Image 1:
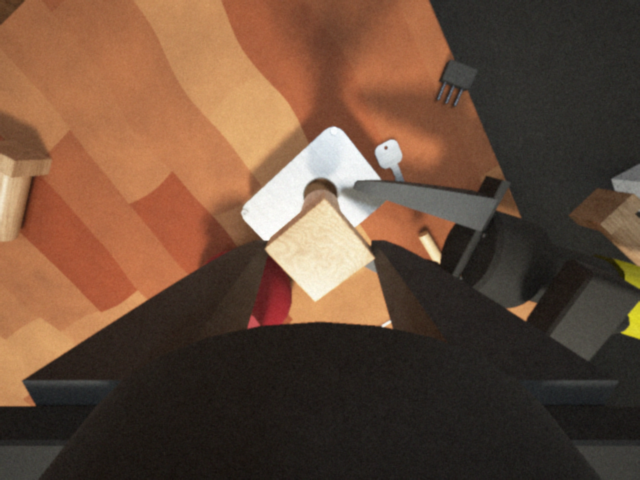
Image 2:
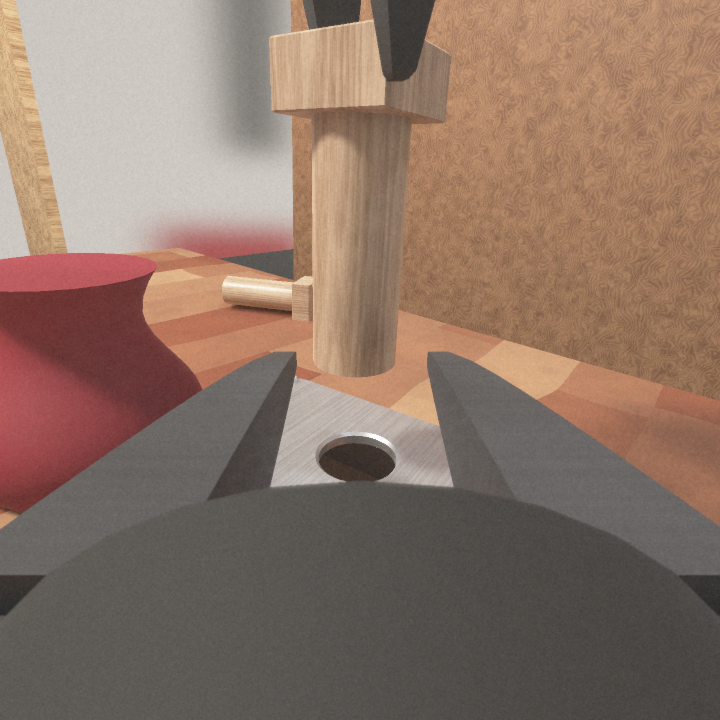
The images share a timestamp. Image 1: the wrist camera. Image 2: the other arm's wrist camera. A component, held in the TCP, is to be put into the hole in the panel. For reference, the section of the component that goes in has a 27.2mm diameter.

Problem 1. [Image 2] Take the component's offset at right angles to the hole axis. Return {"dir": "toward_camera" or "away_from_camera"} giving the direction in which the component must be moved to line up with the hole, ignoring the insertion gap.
{"dir": "away_from_camera"}
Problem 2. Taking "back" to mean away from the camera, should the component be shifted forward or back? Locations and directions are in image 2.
back
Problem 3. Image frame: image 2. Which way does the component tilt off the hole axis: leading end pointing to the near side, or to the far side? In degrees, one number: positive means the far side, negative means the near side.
0
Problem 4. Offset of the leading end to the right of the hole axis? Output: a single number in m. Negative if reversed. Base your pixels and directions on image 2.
-0.0029
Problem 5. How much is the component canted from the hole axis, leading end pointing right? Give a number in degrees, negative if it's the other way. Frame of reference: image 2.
1
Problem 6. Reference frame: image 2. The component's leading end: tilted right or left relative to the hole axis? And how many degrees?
right, 1°
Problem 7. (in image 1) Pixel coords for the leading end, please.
(321, 208)
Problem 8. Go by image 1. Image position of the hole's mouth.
(320, 195)
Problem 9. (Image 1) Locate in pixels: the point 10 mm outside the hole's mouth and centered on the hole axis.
(320, 197)
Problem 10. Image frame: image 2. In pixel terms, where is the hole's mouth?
(357, 455)
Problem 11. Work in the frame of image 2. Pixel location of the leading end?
(354, 359)
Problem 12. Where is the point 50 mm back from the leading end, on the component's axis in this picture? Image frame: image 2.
(359, 201)
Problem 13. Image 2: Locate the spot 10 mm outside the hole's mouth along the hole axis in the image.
(358, 431)
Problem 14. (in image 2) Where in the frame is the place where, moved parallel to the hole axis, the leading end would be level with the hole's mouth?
(349, 456)
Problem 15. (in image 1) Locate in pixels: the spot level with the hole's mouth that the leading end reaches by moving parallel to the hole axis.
(320, 199)
